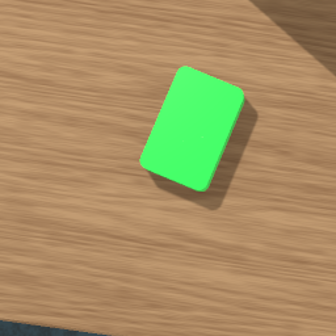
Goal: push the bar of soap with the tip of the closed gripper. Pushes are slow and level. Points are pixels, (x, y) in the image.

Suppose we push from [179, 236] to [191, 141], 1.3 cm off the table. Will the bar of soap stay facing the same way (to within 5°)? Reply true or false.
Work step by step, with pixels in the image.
In the image, it goes mostly up.
The center of mass is at [193, 129].
The push's line passes through the center of mass.
Pushing up, through the center of mass, slides it with almost no turn.
Answer: true
